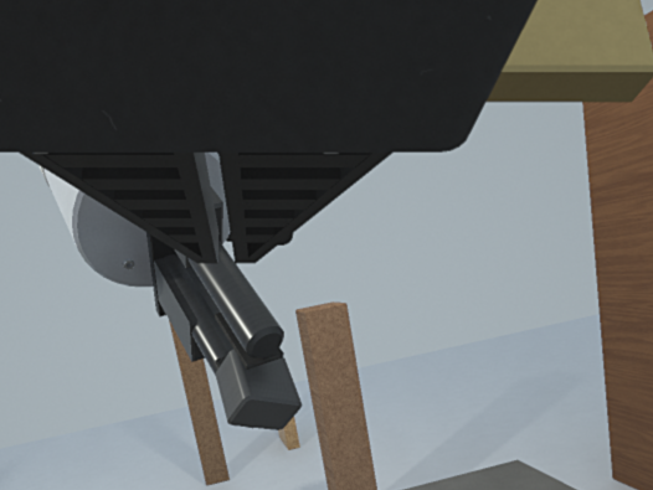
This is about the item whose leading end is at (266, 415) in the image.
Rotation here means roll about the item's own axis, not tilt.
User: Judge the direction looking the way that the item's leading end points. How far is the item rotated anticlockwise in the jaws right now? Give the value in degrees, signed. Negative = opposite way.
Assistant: +26
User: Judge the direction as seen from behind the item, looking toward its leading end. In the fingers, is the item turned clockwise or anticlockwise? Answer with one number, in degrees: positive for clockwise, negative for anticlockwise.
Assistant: -26
